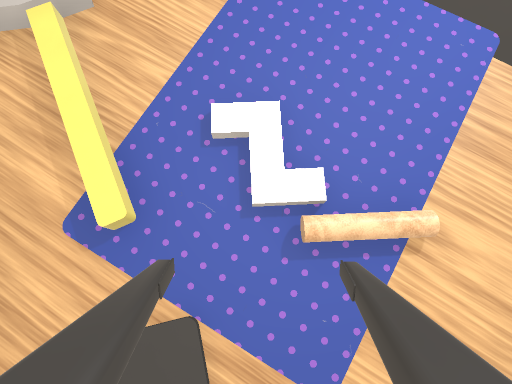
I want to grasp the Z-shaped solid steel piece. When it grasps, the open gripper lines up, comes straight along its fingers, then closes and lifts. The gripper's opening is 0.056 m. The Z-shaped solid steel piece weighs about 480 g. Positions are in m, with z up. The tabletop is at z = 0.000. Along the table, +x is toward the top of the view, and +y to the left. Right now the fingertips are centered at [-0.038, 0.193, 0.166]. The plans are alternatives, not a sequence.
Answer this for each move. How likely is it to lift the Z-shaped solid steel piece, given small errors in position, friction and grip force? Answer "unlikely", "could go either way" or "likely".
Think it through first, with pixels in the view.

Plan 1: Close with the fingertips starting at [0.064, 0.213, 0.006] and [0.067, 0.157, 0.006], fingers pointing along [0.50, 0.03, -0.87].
Open fingertips: [235, 154] and [296, 151]
Their height above the table: 0.006 m
Way in: clear.
The fingers overlap it by 0.009 m from their tips.
Width at the pads: 0.029 m
Once gripped, the pads press on it head-on.
Weight: about 480 g
Center of mass: [266, 152]
The pads can hold that.
Answer: likely

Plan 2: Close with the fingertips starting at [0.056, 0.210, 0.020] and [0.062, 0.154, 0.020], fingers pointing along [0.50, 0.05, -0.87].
Open fingertips: [237, 157] and [301, 150]
Their height above the table: 0.020 m
Way in: clear.
Between the pads: nothing. They close 0.008 m short of it.
Answer: unlikely

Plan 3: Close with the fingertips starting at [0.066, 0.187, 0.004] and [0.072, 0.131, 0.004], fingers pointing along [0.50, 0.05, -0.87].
Open fingertips: [264, 154] and [324, 148]
Their height above the table: 0.004 m
Way in: a finger hits the Z-shaped solid steel piece at [265, 158].
Answer: unlikely

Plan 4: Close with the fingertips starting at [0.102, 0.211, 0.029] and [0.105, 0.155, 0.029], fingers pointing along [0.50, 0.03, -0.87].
Open fingertips: [236, 105] and [300, 102]
Their height above the table: 0.029 m
Way in: clear.
Between the pads: nothing. They close 0.017 m short of it.
Answer: unlikely

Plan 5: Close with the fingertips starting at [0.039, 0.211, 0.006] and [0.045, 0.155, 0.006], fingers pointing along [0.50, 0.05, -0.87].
Open fingertips: [237, 181] and [298, 174]
Their height above the table: 0.006 m
Way in: a finger hits the Z-shaped solid steel piece at [301, 179].
Answer: unlikely
